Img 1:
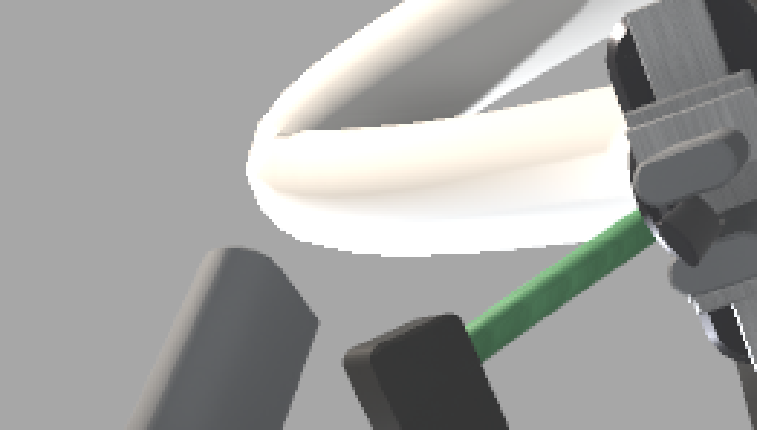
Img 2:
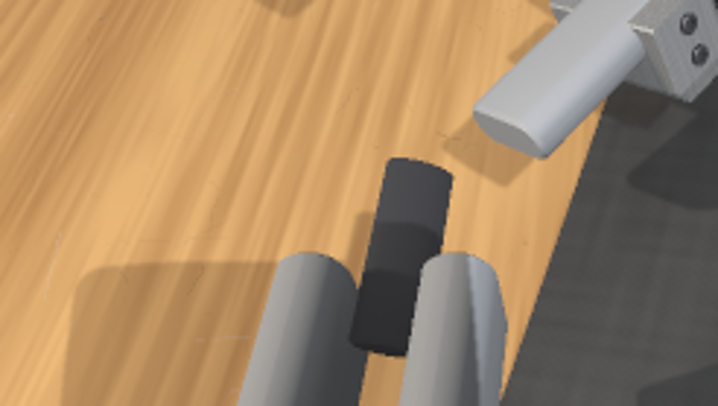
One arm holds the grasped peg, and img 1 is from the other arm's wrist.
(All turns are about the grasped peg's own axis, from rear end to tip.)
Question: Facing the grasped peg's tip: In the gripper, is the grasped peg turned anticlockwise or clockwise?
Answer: anticlockwise
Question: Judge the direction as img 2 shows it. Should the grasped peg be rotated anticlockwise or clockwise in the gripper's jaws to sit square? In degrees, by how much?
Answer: anticlockwise, 21.7 degrees
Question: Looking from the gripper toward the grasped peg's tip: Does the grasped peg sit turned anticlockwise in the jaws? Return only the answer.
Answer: no
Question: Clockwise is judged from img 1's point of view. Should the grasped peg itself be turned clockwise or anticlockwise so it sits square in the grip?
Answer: clockwise
